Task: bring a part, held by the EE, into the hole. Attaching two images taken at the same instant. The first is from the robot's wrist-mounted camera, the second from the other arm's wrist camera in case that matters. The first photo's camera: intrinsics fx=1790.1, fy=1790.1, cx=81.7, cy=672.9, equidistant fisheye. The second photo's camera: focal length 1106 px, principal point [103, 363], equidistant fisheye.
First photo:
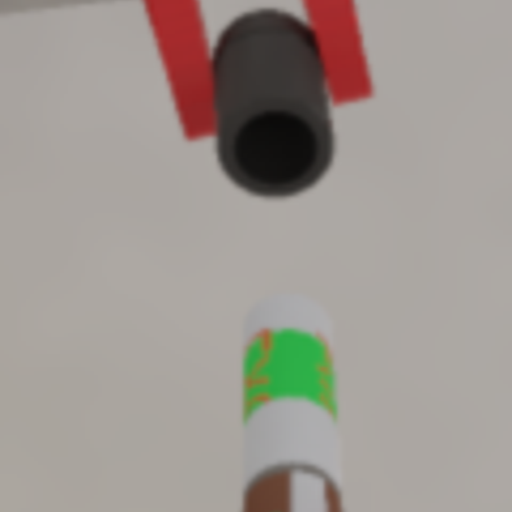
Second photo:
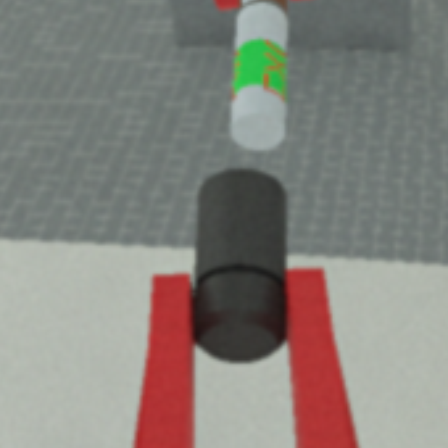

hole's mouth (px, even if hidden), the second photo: [242, 195]
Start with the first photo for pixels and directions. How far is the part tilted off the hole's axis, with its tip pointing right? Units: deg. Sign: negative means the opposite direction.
2
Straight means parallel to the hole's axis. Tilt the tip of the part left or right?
Left
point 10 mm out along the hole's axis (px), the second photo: [243, 141]
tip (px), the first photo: [287, 330]
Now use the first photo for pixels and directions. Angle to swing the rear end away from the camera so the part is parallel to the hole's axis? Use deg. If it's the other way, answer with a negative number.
-1
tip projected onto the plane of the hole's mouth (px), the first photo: [278, 226]
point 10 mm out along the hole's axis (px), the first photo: [280, 194]
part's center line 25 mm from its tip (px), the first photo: [291, 493]
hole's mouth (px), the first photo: [275, 148]
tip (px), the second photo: [257, 131]
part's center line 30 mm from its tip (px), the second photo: [262, 6]
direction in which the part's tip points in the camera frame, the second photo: [-0.12, 0.86, -0.50]
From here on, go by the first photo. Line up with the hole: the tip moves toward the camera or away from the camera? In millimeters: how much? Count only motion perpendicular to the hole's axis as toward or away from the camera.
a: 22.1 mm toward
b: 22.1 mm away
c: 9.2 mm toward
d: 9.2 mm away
c
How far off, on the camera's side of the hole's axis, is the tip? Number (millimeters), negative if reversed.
-9.2
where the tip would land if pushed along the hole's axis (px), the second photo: [256, 235]
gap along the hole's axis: 20.2 mm
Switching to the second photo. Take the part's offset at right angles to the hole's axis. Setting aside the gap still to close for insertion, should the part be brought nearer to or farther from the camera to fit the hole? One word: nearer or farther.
nearer
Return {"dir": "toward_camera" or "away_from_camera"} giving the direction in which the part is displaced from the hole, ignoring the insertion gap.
{"dir": "away_from_camera"}
